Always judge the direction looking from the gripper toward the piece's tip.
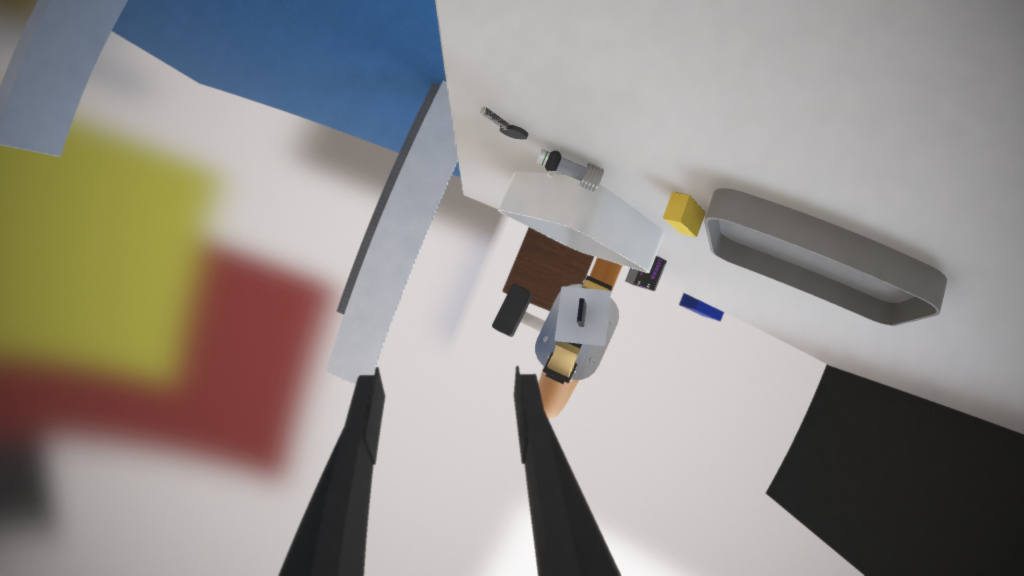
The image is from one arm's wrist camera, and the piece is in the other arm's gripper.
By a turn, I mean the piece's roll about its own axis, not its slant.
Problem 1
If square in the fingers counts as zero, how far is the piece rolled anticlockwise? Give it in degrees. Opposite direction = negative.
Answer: -18
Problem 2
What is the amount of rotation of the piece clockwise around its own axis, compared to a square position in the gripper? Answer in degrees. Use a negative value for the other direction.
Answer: 18
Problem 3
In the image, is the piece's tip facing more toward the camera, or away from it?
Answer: Toward
